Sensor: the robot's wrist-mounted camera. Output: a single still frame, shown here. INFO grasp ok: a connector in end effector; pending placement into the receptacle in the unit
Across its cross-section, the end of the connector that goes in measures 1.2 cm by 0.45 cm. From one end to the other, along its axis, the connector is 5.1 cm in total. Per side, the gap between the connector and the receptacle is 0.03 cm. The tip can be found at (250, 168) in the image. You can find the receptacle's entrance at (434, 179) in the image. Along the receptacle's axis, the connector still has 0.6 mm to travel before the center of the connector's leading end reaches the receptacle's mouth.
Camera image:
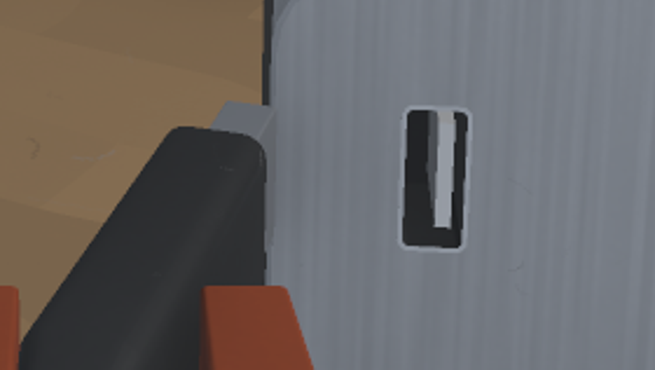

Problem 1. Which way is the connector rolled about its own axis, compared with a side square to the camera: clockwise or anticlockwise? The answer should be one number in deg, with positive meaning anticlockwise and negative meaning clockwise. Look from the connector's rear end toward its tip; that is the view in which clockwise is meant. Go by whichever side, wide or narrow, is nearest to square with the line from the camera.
26
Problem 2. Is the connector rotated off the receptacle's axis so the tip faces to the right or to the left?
right
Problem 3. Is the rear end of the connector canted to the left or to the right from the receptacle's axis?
left
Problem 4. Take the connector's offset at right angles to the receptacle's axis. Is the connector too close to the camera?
Yes.
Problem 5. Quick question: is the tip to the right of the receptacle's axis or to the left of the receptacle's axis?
left
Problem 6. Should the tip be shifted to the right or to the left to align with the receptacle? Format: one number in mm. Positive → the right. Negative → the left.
15.5
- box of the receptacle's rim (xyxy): [401, 109, 468, 248]
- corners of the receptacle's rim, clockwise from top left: (407, 109), (468, 111), (461, 248), (401, 245)
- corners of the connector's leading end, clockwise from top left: (226, 99), (277, 106), (274, 236), (223, 229)
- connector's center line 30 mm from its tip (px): (150, 341)
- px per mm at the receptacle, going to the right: 11.9
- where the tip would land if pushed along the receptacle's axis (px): (250, 165)
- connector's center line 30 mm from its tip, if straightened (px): (236, 355)
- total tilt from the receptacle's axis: 12°
